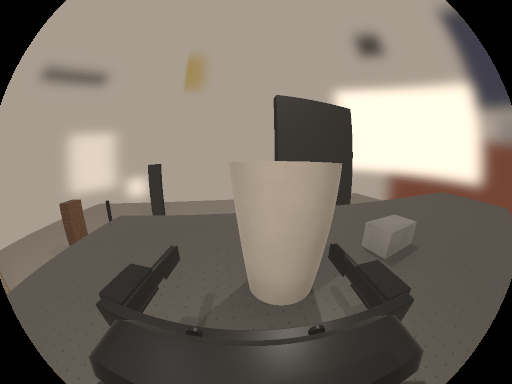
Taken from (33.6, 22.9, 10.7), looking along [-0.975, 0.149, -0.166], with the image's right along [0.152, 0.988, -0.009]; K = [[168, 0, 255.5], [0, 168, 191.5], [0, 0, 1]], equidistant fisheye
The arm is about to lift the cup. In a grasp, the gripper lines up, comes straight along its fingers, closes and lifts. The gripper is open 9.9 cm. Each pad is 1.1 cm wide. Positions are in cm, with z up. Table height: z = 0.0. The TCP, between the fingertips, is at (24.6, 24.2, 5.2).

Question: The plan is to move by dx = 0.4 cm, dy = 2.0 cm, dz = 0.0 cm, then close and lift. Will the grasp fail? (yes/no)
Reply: yes

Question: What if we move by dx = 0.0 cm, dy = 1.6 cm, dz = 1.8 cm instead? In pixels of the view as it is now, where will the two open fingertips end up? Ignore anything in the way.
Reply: (199, 227) and (352, 222)

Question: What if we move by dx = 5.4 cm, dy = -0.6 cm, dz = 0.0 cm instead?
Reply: (138, 311) and (377, 305)
